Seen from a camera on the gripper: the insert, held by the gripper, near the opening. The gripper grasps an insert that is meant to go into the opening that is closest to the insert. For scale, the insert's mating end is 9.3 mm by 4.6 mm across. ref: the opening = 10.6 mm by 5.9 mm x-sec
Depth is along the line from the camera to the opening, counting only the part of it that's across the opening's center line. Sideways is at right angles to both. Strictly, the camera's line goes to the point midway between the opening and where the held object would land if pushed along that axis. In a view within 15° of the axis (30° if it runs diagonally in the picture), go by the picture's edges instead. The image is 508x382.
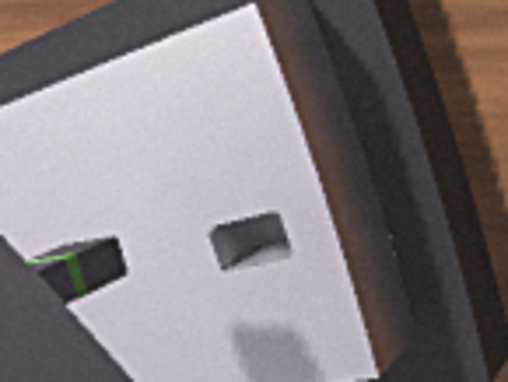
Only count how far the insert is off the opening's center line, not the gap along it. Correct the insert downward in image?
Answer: Yes
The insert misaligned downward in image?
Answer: No
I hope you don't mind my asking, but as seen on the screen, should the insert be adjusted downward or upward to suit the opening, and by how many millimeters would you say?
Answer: Downward, 7 mm
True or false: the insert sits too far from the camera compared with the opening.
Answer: True
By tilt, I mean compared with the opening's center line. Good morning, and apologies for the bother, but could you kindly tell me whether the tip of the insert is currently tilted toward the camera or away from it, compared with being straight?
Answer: Toward
